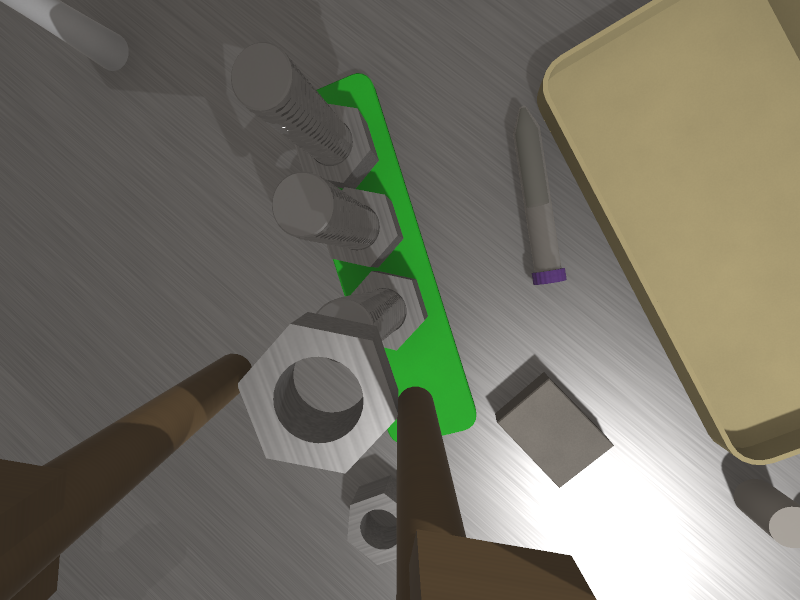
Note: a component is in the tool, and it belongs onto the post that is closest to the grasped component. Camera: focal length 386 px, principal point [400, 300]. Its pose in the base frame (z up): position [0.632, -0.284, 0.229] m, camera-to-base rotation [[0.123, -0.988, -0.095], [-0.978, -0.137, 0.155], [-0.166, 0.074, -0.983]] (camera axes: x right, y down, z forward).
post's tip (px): [342, 331]
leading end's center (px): [331, 376]
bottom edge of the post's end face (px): [342, 361]
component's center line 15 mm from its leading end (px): [322, 393]
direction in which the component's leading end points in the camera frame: [-0.01, -0.13, 0.99]
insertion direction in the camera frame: [0.17, -0.07, 0.98]
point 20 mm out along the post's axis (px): [321, 341]
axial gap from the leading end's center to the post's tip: 12.6 mm
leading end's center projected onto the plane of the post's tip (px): [343, 366]
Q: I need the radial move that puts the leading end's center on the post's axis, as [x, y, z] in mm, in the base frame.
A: [12.5, 1.8, 0.0]
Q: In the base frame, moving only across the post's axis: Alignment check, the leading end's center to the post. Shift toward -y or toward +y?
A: +y
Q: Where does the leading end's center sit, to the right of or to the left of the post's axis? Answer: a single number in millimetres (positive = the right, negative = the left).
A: 0.3
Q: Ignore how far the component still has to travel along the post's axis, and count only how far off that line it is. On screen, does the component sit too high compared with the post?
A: No
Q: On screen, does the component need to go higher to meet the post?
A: Yes
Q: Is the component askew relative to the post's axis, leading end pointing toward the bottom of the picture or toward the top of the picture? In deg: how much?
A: 2.9 degrees up
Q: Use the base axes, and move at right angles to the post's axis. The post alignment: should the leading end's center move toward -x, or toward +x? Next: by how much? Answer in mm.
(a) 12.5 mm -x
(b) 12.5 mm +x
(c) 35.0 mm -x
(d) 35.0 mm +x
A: b
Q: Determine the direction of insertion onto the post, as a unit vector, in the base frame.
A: [0.00, 0.00, -1.00]
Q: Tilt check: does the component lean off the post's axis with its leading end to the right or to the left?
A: left
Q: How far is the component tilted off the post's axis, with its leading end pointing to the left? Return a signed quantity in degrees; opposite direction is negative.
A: 9.9
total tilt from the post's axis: 10.4 degrees
